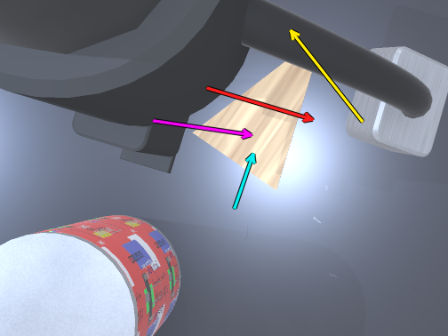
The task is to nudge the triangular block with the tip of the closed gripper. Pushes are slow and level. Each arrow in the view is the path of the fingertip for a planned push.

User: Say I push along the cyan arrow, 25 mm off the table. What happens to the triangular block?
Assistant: It slides along with almost no turn.
